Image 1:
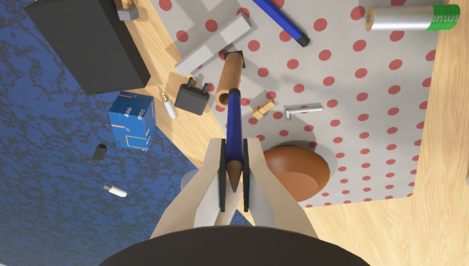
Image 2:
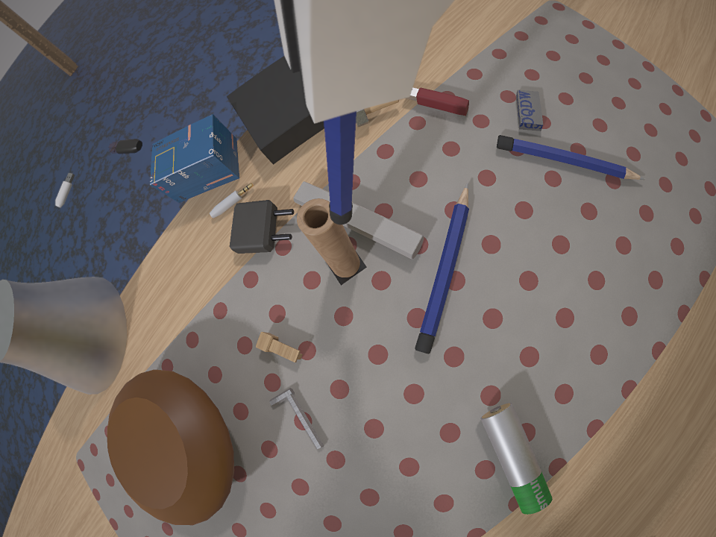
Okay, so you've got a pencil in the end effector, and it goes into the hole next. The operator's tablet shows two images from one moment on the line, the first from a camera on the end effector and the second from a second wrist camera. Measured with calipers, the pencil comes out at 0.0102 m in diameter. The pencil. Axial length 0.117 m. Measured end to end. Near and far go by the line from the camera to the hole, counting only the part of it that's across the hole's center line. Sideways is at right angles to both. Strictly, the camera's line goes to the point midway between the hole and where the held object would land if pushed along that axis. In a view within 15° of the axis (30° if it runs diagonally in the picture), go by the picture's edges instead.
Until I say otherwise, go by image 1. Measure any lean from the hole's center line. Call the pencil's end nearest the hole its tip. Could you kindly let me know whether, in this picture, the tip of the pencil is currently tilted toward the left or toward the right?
The tip is tilted toward the left.
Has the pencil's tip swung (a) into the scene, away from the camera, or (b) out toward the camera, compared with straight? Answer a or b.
a
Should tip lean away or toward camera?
toward
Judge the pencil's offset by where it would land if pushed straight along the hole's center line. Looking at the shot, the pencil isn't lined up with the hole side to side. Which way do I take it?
Left
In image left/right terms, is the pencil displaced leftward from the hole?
No
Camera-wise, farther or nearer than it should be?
Nearer
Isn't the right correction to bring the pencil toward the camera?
No
